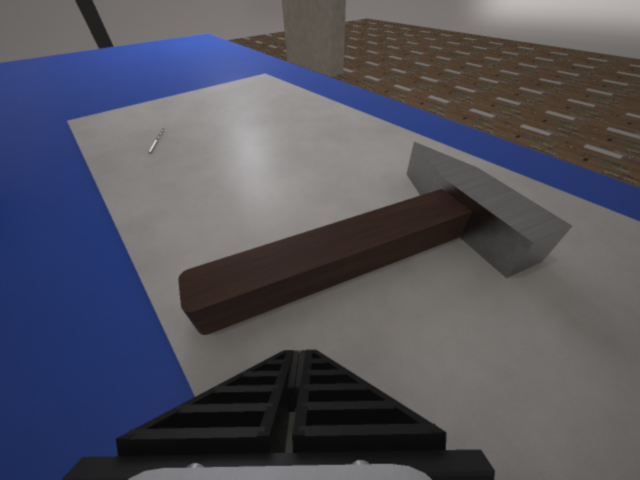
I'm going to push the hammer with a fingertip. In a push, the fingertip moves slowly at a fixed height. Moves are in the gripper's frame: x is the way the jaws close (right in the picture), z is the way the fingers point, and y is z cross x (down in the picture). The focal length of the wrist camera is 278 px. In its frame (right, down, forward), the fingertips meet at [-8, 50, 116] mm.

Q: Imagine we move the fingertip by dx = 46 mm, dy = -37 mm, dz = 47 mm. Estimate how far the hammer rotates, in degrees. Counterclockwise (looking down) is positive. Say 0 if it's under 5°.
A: -8
